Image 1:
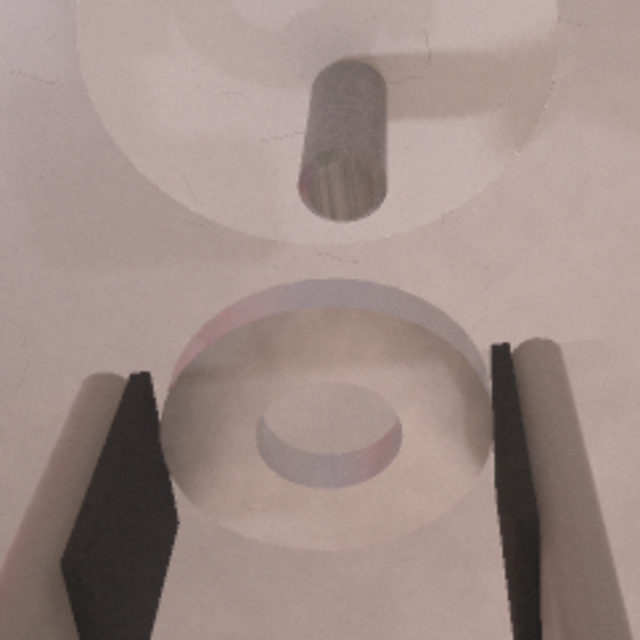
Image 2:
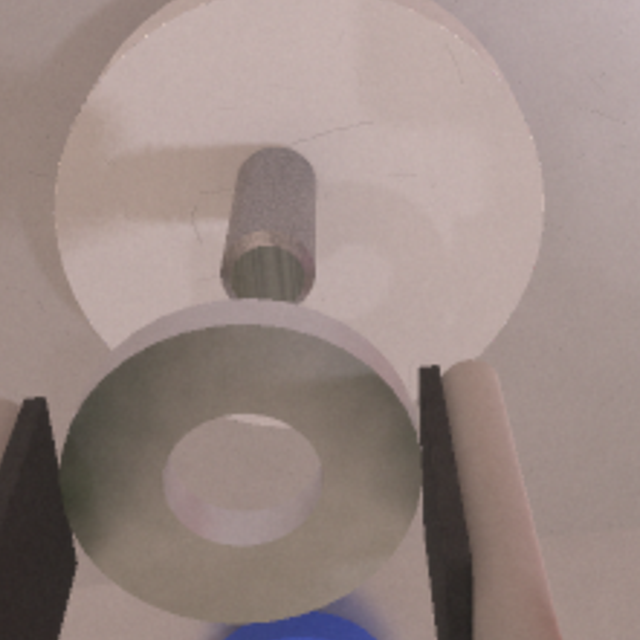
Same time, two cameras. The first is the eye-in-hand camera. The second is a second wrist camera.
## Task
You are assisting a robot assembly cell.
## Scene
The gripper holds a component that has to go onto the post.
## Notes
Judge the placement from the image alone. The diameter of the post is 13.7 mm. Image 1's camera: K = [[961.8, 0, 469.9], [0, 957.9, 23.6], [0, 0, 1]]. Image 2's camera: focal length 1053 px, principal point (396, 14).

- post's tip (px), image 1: (342, 191)
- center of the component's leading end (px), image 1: (332, 403)
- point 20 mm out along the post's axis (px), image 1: (336, 277)
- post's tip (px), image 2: (267, 278)
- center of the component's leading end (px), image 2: (246, 449)
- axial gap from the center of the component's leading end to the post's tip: 39.1 mm
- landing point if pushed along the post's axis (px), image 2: (265, 262)
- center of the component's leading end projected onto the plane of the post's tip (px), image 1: (344, 206)
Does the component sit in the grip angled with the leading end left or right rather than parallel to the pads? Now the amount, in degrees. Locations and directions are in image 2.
0 degrees
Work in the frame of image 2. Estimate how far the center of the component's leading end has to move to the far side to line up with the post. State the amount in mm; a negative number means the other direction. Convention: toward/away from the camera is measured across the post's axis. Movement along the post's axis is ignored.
2.6
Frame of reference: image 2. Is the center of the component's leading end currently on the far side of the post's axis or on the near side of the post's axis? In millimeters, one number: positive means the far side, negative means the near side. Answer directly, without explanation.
-2.6
